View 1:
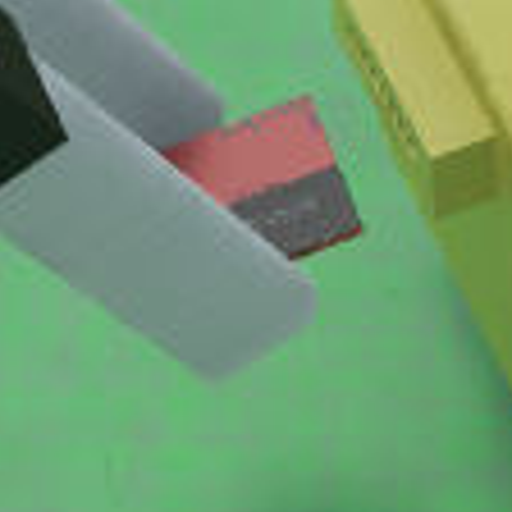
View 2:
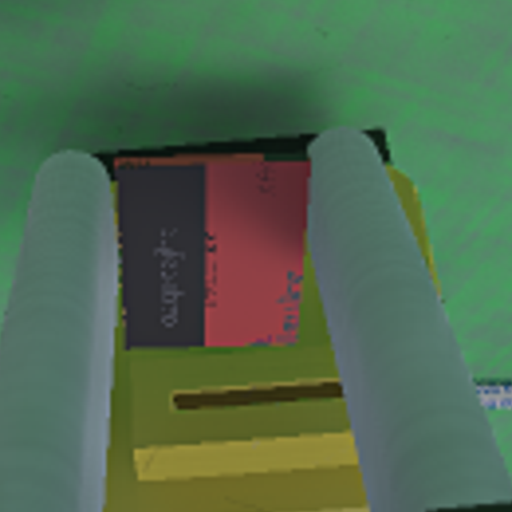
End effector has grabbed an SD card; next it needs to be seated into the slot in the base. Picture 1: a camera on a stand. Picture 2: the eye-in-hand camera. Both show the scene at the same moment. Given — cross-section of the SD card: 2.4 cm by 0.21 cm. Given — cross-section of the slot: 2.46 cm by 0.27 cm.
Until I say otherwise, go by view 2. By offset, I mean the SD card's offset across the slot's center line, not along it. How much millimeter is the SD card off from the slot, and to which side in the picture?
6.4 mm to the left
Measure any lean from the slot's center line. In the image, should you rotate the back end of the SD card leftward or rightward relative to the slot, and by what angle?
Leftward, 4°
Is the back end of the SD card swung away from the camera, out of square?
Yes
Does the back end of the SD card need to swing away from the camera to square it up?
No
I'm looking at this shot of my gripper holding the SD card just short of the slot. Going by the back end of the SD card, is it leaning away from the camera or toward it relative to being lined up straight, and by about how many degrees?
Away from the camera, 9°
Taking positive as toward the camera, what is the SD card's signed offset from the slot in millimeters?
-3.1 mm
